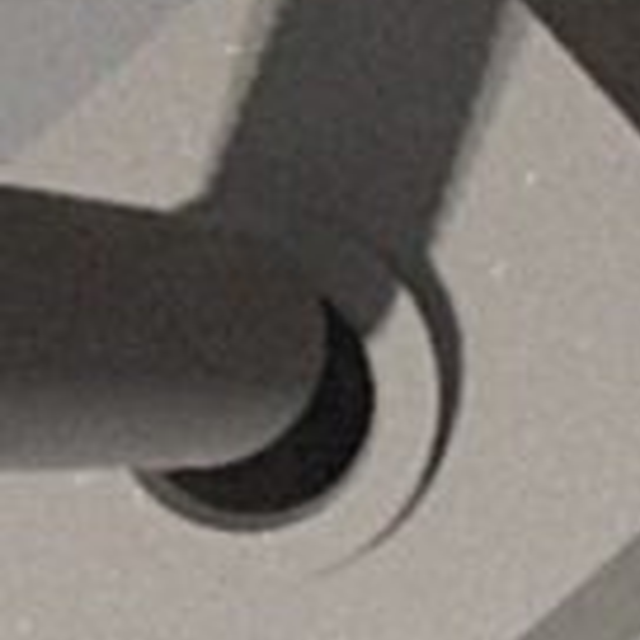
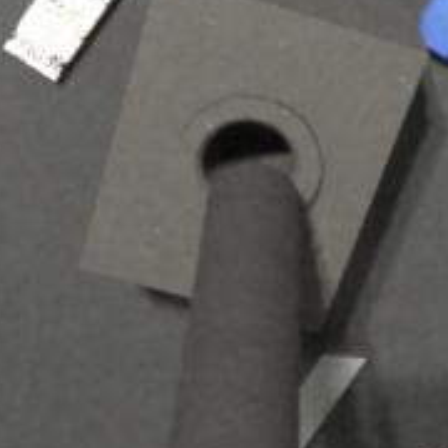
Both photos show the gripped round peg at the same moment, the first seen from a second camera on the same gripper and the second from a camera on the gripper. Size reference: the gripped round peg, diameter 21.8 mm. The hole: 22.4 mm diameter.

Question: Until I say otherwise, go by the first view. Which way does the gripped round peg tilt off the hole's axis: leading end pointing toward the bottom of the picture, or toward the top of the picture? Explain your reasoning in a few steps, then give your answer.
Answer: Leading end at (211, 342)
20 mm back along its center line: (62, 332)
If it were straight, that would be at (53, 348)
The difference has a component of 15.6 px toward the top of the picture
At about 12.71 px/mm, that's 15.6 / 12.71 = 1.2 mm
Its back end leans asin(1.2 / 20) = 3° that way, so its leading end points toward the bottom of the picture
So: Down

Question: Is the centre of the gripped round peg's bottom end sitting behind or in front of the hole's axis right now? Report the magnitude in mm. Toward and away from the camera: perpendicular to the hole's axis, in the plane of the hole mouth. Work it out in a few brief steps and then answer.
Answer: The first view: leading end at (211, 342), hole at (245, 396)
The second view: leading end at (254, 198), hole at (247, 167)
Let g be the gap along the axis, d the offset away from the first view's camera, and s the offset downward in the first view
s ≈ -5.0 mm
In the first view it looks 2.2 mm out along the axis: 0.51 g + 0.86 d + 0.02 s = 2.2
In the second view it looks 7.1 mm out along the axis: 0.44 g - 0.6 d - 0.67 s = 7.1
Solving: g = 6.7 mm, d = -1.3 mm
So: 1.3 mm in front
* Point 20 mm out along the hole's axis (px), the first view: (98, 408)
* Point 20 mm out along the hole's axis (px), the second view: (243, 206)
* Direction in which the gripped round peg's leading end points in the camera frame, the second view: [0.00, -0.46, 0.89]
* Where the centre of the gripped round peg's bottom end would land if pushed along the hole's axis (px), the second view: (255, 185)
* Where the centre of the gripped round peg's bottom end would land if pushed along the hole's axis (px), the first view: (256, 340)
